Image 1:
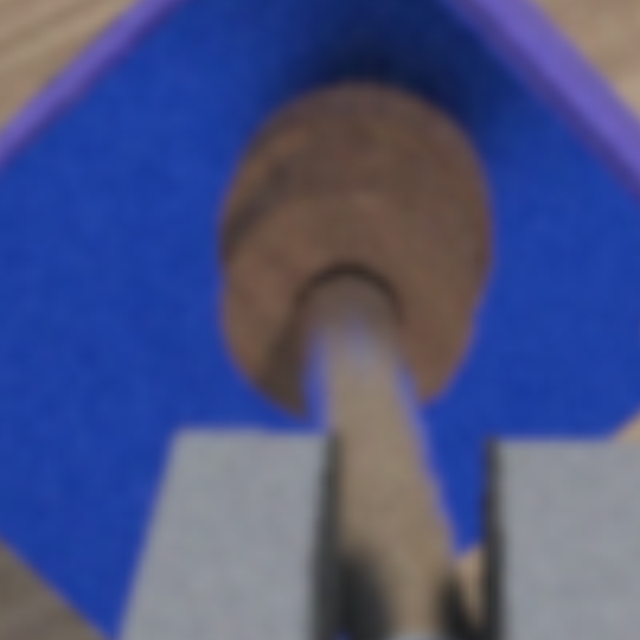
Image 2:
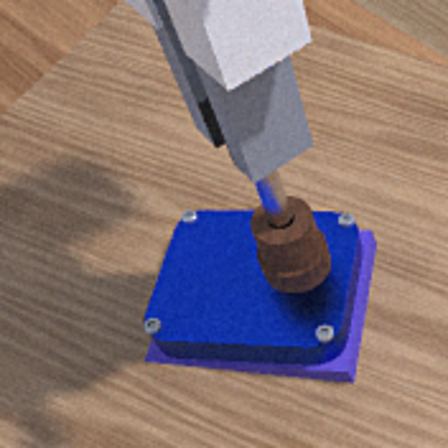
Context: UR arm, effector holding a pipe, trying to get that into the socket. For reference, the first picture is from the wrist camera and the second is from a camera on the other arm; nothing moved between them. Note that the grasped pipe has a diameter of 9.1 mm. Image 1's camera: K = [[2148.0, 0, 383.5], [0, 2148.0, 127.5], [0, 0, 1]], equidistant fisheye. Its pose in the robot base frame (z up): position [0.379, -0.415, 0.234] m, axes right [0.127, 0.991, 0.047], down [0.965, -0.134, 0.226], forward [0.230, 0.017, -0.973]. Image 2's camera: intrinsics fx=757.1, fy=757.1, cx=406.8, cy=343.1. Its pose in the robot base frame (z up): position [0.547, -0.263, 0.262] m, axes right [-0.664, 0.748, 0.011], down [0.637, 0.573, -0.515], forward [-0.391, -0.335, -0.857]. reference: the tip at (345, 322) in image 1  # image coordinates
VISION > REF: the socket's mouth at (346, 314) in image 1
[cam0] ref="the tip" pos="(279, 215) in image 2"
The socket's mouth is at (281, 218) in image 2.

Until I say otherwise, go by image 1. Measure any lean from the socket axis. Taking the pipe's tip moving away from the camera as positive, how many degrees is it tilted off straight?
-2°
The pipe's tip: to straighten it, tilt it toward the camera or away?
Away, by 2°.
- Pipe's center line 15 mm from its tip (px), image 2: (271, 191)
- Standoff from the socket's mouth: 1.9 mm
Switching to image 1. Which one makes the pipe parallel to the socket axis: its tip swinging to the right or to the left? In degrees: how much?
Right, 8°
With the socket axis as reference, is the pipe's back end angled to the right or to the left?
Right
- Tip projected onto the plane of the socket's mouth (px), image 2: (281, 218)
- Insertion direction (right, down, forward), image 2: [0.09, 0.52, 0.85]
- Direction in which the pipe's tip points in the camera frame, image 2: [0.04, 0.41, 0.91]
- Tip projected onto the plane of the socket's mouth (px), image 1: (346, 314)
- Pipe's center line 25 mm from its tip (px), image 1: (372, 455)
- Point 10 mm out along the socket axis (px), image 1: (341, 358)
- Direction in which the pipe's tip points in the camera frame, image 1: [-0.10, -0.34, 0.93]
